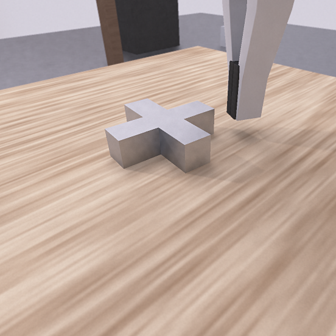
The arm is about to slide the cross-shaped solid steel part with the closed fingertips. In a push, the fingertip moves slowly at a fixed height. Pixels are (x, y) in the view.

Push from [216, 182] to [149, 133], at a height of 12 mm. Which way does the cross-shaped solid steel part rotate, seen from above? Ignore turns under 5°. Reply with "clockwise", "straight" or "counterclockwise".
clockwise

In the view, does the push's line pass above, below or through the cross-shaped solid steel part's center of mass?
Below it

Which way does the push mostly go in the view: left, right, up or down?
left
